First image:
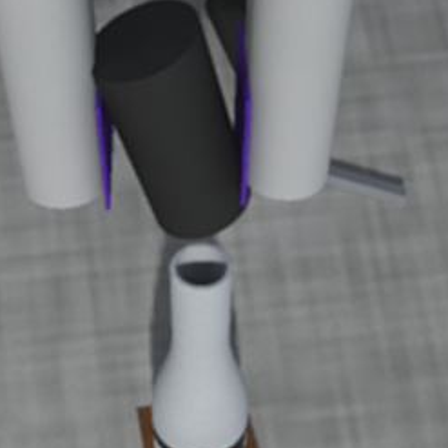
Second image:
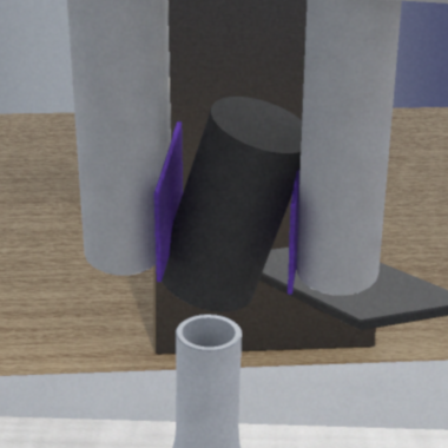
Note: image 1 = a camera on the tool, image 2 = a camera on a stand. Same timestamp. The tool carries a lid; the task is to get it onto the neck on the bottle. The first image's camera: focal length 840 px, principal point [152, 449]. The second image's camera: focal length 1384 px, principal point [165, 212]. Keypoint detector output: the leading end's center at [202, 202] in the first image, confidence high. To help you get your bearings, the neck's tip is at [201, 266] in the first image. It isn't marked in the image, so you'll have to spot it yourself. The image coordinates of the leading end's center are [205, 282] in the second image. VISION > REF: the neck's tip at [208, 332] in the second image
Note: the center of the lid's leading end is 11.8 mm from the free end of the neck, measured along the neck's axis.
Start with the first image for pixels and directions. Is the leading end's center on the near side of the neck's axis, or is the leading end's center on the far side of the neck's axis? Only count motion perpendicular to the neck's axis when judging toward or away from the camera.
Far side
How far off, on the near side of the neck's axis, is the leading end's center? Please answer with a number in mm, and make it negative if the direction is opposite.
-3.1
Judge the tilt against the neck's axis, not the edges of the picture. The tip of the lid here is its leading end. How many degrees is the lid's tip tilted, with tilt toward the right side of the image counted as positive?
16.1°
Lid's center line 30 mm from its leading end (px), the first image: [142, 42]
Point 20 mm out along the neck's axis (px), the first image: [202, 176]
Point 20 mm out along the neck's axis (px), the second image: [210, 229]
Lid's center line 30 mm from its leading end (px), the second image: [261, 126]
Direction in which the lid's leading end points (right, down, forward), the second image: [-0.27, 0.82, 0.51]
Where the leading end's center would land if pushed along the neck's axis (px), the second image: [204, 341]
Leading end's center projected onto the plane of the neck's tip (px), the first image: [202, 252]
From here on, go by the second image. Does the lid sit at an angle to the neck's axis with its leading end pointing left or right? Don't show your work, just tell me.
Left
